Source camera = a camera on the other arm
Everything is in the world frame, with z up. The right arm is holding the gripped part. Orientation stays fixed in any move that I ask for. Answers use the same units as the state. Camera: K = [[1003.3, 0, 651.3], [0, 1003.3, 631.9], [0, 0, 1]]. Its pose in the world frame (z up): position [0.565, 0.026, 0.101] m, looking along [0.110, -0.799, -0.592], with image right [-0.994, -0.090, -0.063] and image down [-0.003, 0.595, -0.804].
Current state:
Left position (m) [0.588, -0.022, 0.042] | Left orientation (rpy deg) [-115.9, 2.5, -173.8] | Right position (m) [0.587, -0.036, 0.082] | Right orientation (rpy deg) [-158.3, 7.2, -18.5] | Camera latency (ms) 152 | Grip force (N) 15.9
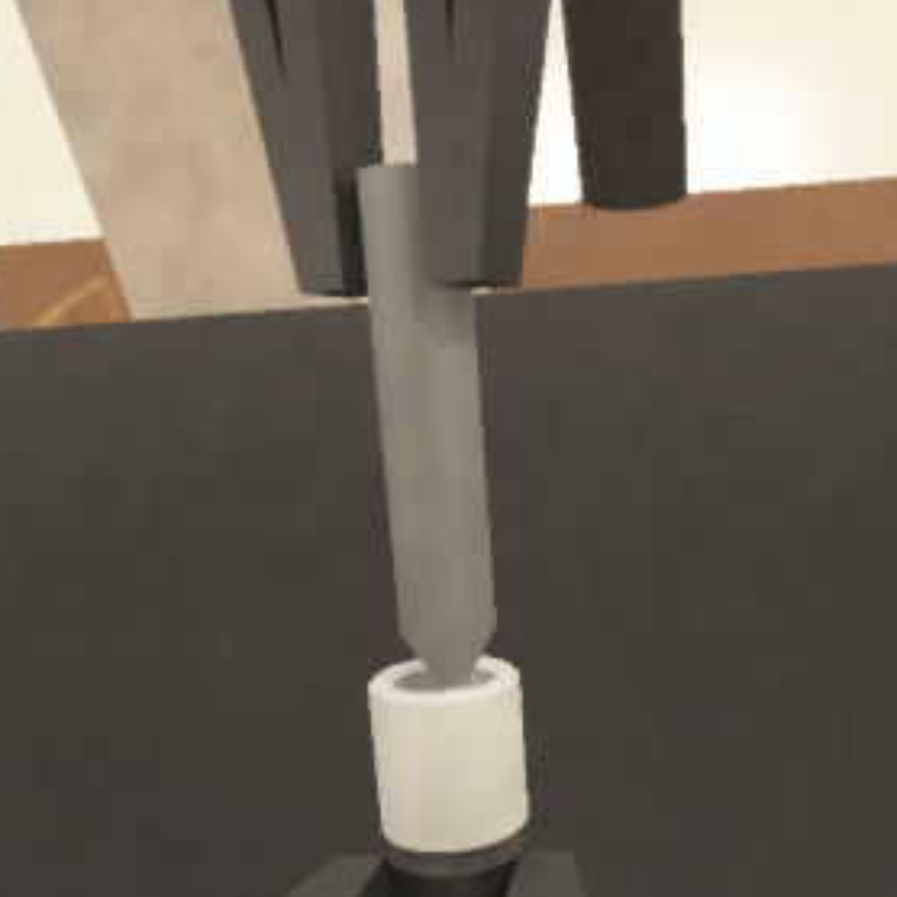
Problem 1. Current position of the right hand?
[0.587, -0.036, 0.082]
